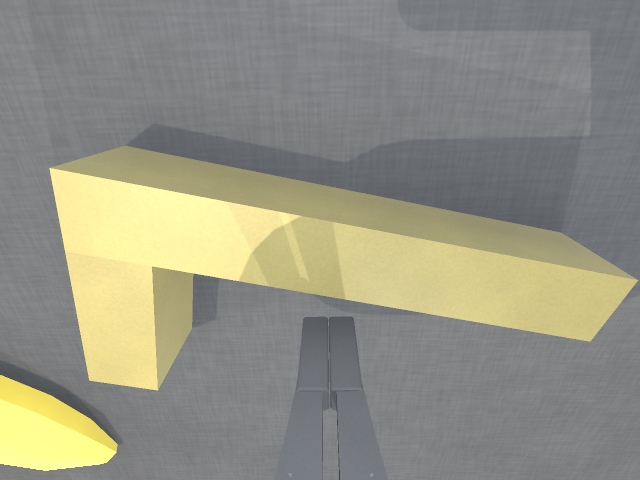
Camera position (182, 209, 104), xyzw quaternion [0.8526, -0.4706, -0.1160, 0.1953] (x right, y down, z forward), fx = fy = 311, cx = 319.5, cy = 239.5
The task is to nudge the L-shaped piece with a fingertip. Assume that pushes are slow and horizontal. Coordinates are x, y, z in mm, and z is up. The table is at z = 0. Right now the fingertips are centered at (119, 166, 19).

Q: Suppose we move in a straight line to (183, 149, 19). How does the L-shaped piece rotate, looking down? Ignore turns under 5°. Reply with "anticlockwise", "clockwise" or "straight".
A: anticlockwise

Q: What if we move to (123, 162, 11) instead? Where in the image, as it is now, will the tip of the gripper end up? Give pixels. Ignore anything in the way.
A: (343, 307)

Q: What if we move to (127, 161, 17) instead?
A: (355, 313)

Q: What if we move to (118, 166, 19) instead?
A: (327, 327)

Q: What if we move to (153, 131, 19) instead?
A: (471, 304)
